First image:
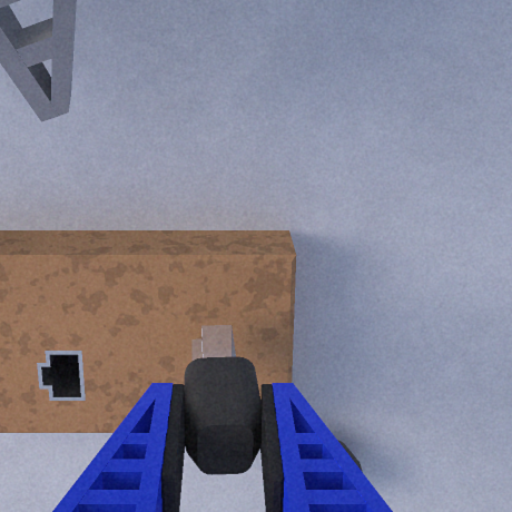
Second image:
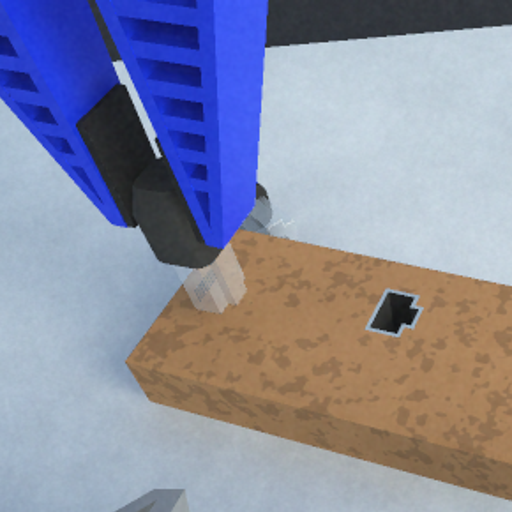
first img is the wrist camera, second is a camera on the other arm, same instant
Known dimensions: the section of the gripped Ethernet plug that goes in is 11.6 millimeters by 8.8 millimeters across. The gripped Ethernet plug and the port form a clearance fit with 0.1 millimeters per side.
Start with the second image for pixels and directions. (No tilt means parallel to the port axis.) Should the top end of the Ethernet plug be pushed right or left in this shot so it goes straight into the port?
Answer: Right.
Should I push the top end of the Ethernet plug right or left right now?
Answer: Right
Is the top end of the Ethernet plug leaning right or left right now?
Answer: Left
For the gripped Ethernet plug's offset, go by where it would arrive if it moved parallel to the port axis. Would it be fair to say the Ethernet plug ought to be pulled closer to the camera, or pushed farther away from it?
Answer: pulled
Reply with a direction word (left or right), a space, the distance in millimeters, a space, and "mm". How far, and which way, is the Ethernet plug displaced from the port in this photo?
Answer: left 36.5 mm
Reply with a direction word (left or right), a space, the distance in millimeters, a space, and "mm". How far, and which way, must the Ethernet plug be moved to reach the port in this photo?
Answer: right 36.5 mm
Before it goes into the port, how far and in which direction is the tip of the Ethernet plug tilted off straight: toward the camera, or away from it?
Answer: 2° toward the camera
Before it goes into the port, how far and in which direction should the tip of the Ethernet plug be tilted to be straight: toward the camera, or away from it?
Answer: 2° away from the camera
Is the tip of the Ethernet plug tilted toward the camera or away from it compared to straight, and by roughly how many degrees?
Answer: Toward the camera, 2°
